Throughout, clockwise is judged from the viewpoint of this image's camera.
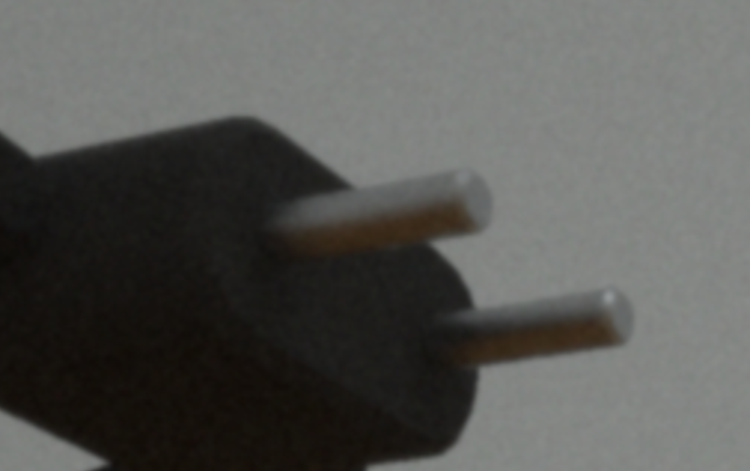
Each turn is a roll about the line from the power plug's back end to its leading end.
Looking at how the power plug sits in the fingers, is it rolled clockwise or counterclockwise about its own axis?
counterclockwise

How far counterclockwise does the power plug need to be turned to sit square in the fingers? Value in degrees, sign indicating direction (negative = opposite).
-5
